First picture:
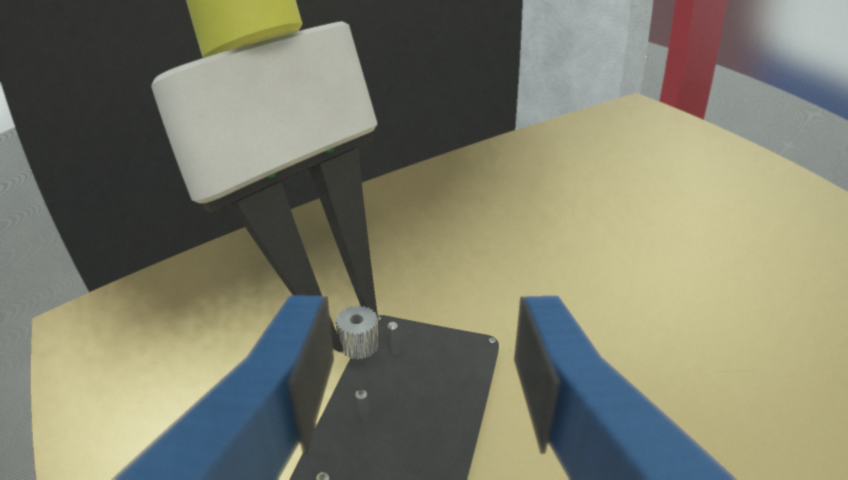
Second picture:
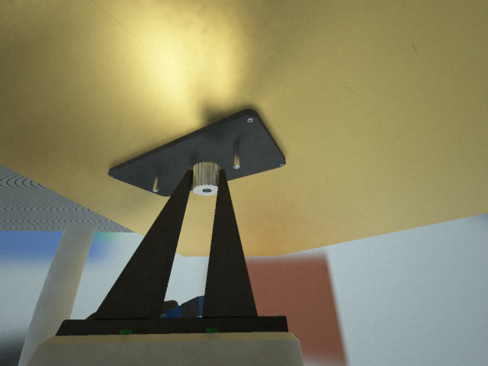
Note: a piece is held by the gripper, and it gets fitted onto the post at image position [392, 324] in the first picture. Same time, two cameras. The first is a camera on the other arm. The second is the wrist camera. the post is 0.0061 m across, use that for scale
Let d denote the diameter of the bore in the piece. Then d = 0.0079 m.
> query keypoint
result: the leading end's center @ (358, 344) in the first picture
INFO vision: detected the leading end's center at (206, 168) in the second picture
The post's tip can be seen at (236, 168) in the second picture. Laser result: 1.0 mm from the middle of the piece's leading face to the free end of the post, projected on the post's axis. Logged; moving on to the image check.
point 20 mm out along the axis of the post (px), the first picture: (389, 300)
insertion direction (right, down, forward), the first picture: [0.02, 0.80, 0.60]
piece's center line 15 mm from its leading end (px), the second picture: (206, 184)
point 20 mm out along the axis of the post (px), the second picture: (236, 189)
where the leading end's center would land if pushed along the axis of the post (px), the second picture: (206, 167)
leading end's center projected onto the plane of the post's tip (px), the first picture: (358, 345)
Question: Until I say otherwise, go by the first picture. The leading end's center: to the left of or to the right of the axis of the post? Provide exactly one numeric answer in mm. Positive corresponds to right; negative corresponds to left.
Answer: -21.5
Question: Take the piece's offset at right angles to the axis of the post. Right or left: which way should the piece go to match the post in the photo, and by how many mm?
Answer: Right, 21.5 mm
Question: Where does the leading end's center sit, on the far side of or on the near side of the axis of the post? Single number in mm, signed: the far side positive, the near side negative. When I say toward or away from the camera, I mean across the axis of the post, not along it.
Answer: -14.0
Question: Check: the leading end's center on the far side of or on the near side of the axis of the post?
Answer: near side
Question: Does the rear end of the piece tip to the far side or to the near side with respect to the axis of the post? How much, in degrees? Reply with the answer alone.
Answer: far side, 2.4°
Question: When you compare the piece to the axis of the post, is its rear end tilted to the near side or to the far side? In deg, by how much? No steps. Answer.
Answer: far side, 2.4°
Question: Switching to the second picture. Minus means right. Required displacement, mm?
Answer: -25.6 mm
